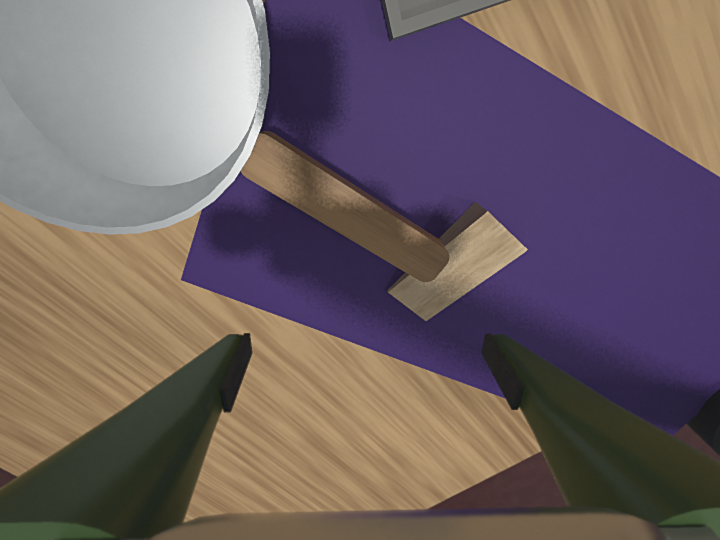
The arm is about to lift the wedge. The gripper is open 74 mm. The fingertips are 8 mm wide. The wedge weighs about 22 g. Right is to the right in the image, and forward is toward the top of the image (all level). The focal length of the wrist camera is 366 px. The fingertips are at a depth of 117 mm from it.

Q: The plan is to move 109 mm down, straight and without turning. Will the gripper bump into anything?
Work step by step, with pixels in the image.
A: Path of the gripper's tip: (368, 342) to (358, 231)
Height above the table: 125 mm to 16 mm
After 79 mm, a finger hits the pan at (431, 257).
Answer: Yes
